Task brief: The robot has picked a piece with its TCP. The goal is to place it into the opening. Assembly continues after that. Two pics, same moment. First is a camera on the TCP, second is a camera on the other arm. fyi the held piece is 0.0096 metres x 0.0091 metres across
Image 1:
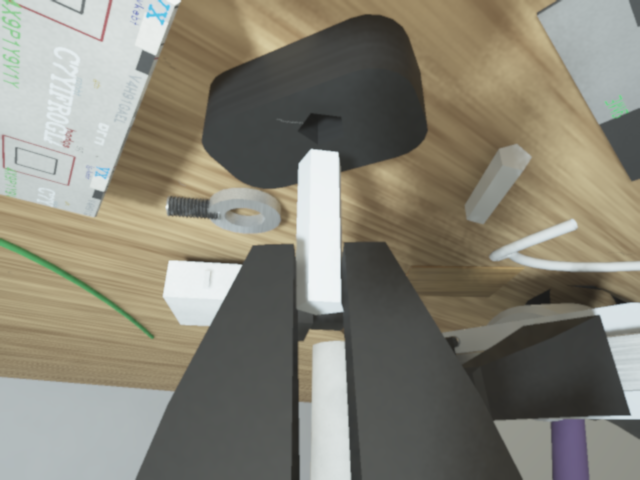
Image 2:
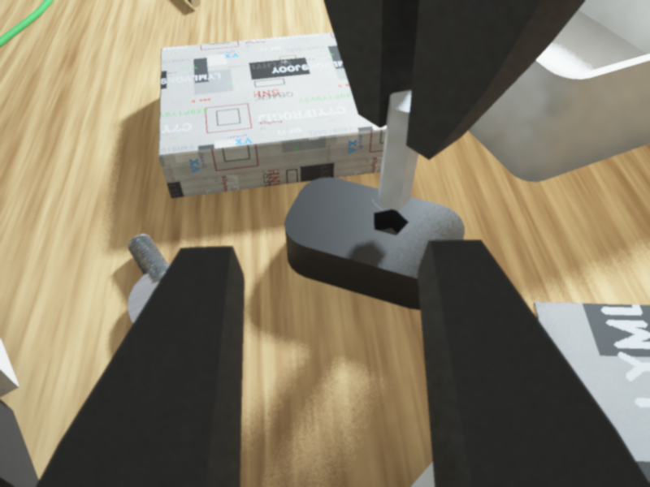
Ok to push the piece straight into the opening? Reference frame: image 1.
Yes. It's lined up and straight, so guide it straight in.
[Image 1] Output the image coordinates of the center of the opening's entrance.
(322, 128)
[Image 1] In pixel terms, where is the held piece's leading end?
(321, 162)
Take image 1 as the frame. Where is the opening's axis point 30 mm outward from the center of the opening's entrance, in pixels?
(321, 246)
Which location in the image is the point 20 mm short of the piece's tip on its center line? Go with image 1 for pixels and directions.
(320, 243)
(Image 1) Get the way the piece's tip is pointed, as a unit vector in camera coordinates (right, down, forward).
[0.01, -0.90, 0.43]
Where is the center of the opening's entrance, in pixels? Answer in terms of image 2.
(389, 221)
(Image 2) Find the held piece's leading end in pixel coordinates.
(392, 198)
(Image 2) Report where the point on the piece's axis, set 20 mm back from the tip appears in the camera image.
(400, 144)
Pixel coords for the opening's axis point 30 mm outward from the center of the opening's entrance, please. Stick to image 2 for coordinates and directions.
(401, 143)
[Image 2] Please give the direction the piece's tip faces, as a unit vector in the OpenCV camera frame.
[-0.01, 0.64, 0.77]
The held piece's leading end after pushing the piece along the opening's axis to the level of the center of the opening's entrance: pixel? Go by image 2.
(389, 220)
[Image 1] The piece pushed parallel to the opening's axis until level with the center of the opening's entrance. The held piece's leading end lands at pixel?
(321, 128)
